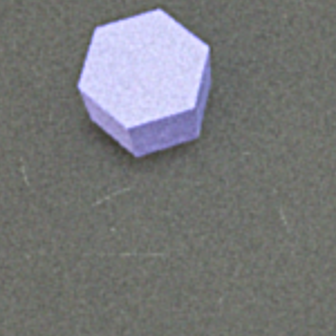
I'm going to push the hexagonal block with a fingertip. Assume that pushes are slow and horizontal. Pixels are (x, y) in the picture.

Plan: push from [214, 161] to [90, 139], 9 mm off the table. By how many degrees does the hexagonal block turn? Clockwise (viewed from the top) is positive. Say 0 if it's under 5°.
17
